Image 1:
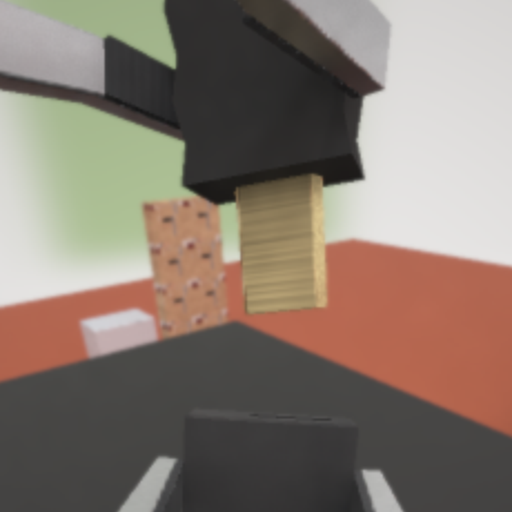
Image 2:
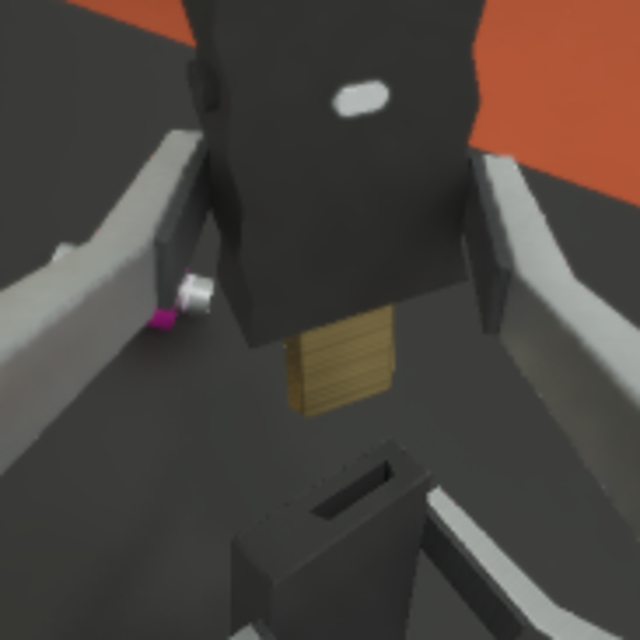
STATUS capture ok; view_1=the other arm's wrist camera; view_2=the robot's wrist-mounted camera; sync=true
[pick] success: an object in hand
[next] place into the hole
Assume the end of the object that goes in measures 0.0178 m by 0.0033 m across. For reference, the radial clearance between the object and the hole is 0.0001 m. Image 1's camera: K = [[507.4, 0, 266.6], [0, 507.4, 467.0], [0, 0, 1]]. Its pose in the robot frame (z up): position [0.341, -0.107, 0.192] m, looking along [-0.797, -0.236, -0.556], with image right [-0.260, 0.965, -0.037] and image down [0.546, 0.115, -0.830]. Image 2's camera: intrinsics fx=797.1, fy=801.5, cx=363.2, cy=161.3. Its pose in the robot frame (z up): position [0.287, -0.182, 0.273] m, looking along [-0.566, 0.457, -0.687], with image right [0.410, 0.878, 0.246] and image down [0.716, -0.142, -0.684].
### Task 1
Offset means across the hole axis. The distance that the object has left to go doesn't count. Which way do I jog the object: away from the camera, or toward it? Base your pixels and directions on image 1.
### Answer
toward
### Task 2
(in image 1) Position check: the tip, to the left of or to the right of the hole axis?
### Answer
left
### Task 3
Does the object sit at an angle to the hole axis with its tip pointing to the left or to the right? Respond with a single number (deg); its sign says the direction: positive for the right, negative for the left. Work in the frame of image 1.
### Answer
7.4
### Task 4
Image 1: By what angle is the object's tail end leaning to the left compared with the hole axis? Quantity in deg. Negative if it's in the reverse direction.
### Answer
7.4
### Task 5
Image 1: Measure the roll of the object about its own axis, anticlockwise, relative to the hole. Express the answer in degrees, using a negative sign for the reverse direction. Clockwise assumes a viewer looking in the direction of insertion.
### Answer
-17.5
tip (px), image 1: (283, 311)
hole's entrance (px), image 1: (291, 417)
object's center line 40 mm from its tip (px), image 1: (269, 86)
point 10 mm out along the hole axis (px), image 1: (294, 369)
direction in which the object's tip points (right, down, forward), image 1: [0.07, 0.97, 0.23]
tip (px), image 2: (345, 396)
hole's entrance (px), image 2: (356, 490)
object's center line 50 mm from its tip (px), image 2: (335, 114)
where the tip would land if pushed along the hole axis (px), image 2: (336, 493)
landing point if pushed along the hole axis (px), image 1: (276, 415)
